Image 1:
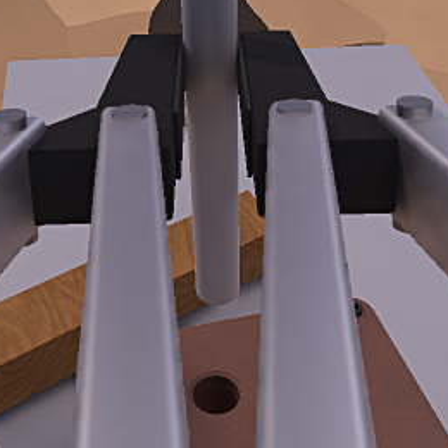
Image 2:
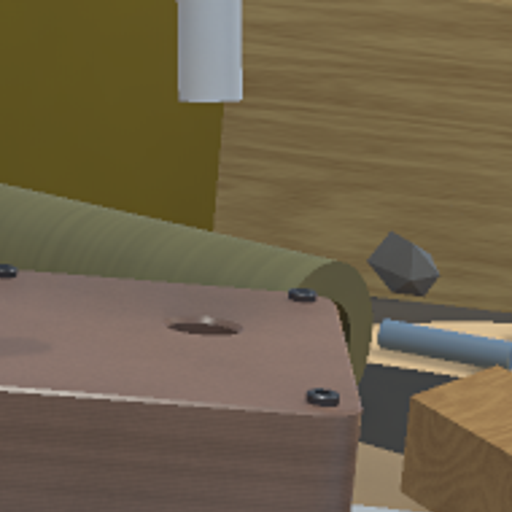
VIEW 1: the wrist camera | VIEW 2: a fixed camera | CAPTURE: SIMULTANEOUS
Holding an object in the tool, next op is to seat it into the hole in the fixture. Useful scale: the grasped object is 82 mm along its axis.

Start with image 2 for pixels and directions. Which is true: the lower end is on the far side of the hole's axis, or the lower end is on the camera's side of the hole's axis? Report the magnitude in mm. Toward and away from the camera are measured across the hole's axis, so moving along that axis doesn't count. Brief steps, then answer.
Image 2: lower end at [210, 100], hole at [202, 325]
Image 1: lower end at [217, 287], hole at [216, 392]
Let g be the gap along the axis, d the offset away from image 2's camera, and s the offset to the right in image 2
s ≈ -1.6 mm
In image 2 it looks 32.4 mm out along the axis: 0.98 g + 0.22 d = 32.4
In image 1 it looks -0.6 mm across the axis (right is positive): -0.96 d - 0.28 s = -0.6
Solving: g = 32.8 mm, d = 1.1 mm
Answer: 1.1 mm to the far side
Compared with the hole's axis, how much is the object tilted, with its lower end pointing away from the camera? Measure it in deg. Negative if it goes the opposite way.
-5
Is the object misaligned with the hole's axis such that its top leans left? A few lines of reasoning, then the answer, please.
Lower end at [210, 100]
10 mm back along its center line: [209, 29]
If it were straight, that would be at [216, 29]
The difference has a component of 6.7 px left
At about 6.95 px/mm, that's 6.7 / 6.95 = 1.0 mm
Its top leans asin(1.0 / 10) = 6° that way, so its lower end points right
Answer: Yes
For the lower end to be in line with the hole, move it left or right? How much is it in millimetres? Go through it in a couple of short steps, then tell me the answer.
Lower end at [210, 100], hole at [202, 325]
Gap along the axis ≈ 33.0 mm
Pushed straight in, it lands at [191, 323]
Its miss has a component of 11.0 px left
Scale that way ≈ 6.71 px/mm
Offset = 11.0 / 6.71 = 1.6 mm
Answer: 1.6 mm right
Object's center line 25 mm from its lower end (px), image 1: [215, 200]
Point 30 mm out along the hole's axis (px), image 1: [220, 292]
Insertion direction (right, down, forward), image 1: [-0.03, 0.89, 0.45]
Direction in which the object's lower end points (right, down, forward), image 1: [0.02, 0.84, 0.55]
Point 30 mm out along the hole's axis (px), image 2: [219, 122]
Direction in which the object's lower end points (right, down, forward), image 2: [0.01, 0.96, 0.26]
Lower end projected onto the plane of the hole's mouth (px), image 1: [213, 398]
